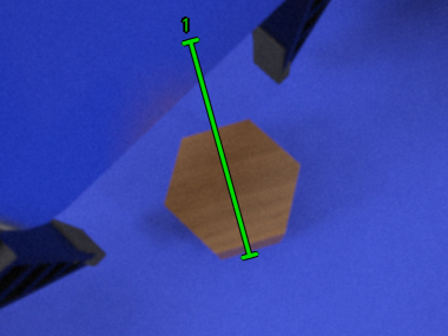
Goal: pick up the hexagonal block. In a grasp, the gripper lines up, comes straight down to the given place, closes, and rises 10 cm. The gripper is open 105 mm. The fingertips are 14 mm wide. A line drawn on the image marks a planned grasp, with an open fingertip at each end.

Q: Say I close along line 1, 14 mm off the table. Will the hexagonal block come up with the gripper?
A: Yes
